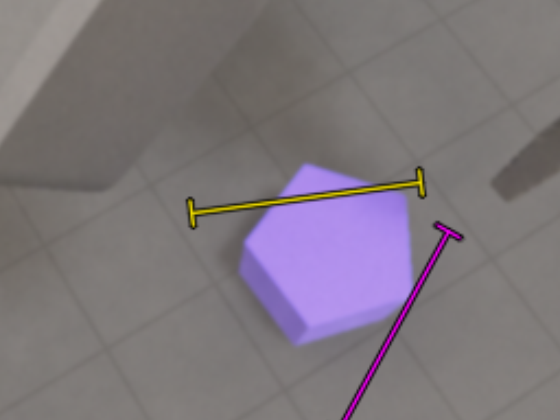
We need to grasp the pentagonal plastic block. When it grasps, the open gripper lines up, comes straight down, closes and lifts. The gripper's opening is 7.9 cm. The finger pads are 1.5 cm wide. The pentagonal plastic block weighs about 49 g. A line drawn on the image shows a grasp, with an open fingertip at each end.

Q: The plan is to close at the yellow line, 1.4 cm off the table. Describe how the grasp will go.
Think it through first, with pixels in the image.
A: Open fingertips: (191, 213) and (420, 182)
Way in: clear.
The fingers overlap it by 1.6 cm from their tips.
They only catch its edge, so the first finger pushes it aside.
Answer: A finger catches its edge, and pushes it aside.
